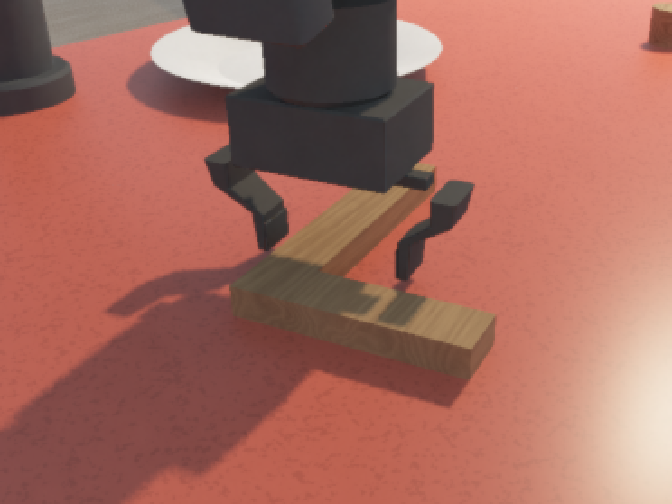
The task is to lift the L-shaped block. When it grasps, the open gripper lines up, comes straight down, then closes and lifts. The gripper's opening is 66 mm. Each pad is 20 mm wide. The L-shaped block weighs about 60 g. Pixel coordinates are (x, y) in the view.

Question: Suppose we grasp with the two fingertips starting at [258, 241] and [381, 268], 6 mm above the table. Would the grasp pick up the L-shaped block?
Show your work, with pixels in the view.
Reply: Way in: clear.
The fingers overlap it by 9 mm from their tips.
Width at the pads: 27 mm
Once gripped, the pads press on it head-on.
Weight: about 60 g
Center of mass: [360, 259], 19 mm horizontally from the middle of where it's gripped
The pads can hold that.
Answer: Yes.
